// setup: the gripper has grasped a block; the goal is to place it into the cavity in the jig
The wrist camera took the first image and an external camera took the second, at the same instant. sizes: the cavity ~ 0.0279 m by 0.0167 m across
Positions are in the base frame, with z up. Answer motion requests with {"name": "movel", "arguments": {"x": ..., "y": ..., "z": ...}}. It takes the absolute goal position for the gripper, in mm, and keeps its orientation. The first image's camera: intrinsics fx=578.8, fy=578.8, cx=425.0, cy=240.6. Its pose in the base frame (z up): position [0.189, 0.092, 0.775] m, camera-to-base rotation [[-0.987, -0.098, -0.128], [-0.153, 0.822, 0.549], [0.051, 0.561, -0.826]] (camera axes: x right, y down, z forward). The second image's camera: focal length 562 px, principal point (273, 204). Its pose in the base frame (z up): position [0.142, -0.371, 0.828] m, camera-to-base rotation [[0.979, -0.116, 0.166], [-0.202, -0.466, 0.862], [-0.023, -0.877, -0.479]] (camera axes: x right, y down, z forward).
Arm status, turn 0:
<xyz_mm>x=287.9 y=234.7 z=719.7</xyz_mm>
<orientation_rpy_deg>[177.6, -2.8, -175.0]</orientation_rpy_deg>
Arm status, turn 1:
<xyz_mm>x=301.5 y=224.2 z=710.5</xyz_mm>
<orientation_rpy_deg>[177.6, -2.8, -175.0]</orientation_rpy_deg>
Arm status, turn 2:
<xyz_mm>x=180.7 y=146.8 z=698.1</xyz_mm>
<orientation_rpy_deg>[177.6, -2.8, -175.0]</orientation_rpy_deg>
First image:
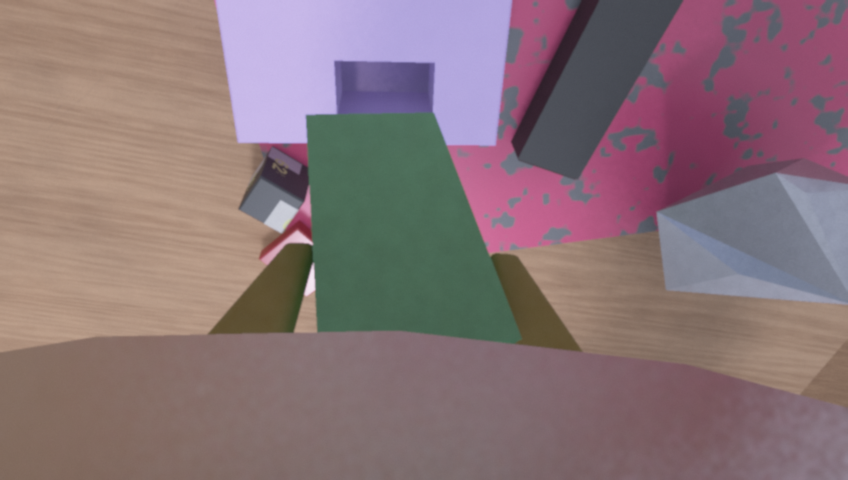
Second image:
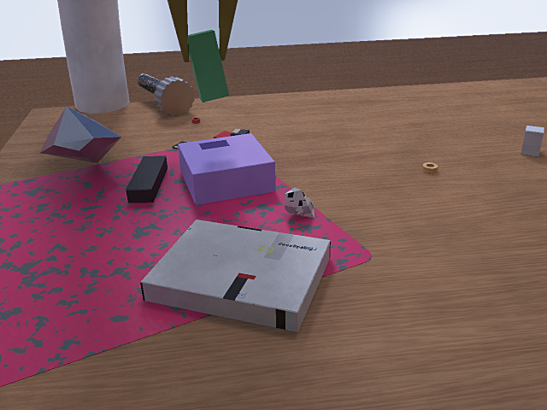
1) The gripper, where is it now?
x=180.7 y=146.8 z=698.1
